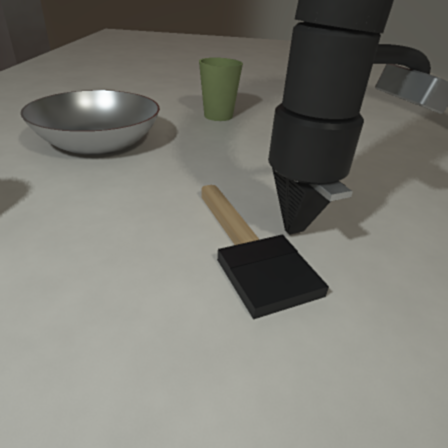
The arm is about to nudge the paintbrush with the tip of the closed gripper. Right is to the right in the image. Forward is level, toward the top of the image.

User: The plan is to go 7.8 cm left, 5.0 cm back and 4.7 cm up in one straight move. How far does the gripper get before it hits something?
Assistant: All the way
